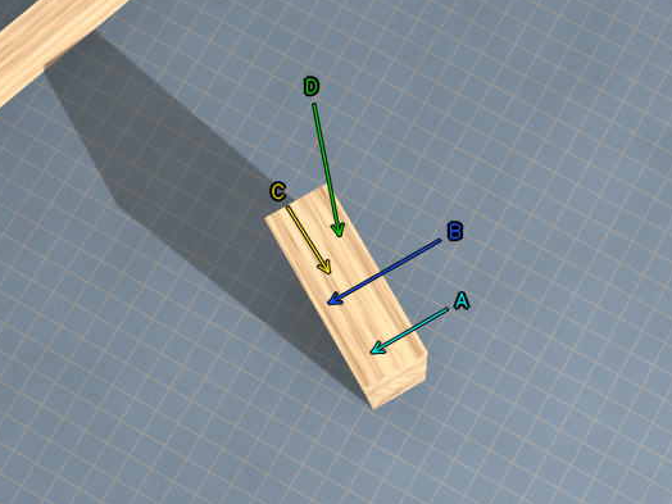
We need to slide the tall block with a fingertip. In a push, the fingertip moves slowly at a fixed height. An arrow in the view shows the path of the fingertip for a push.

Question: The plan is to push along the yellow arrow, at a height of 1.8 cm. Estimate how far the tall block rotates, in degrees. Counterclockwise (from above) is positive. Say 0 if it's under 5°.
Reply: 0
